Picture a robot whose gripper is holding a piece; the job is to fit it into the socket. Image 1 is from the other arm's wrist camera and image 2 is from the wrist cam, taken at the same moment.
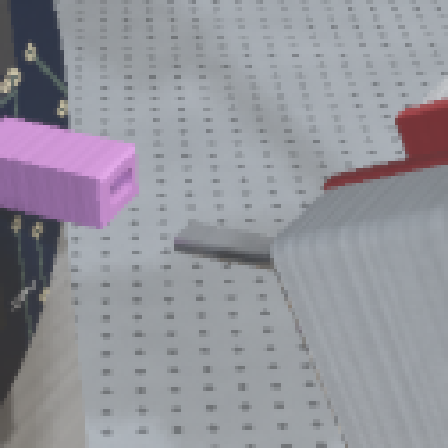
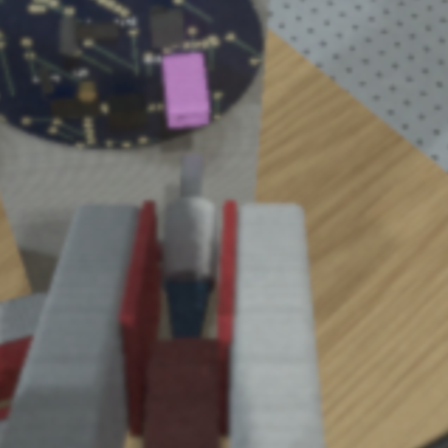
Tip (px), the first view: (184, 237)
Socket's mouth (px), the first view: (121, 187)
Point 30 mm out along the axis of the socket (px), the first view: (402, 249)
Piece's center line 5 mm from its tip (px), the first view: (226, 244)
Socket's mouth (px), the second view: (188, 118)
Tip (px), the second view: (192, 157)
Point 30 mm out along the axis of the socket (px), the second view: (203, 247)
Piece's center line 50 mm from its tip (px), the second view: (184, 388)
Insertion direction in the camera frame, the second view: [-0.13, -0.77, 0.63]
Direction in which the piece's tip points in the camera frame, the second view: [-0.02, -0.70, 0.71]
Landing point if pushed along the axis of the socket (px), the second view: (189, 130)
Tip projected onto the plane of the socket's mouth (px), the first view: (124, 223)
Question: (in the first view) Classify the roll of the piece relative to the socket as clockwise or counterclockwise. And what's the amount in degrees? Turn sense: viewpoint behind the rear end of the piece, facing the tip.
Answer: Unclear from this view: somewhere between 4 deg clockwise and 29 deg counterclockwise. A closer look or another angle would help.
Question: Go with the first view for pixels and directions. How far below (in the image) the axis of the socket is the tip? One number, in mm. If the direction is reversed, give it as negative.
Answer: 3.3
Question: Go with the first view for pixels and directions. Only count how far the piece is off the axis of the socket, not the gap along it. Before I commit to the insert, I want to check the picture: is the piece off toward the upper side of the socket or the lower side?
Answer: It's off toward the lower side in the picture.
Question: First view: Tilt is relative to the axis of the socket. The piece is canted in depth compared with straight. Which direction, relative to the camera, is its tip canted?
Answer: Away from the camera
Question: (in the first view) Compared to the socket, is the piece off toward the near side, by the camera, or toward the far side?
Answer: Toward the far side, 2.1 mm.
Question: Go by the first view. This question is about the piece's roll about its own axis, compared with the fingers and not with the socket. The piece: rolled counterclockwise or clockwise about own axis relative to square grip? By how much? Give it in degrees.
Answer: Can't tell exactly from this view: probably between 5 deg clockwise and 28 deg counterclockwise. I'd look again from closer, or from another side.
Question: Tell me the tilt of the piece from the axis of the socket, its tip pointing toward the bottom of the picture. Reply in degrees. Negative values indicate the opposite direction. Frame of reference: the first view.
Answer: 2
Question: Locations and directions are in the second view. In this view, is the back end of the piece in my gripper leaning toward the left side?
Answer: Yes
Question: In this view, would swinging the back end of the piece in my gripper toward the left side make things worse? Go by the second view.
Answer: Yes
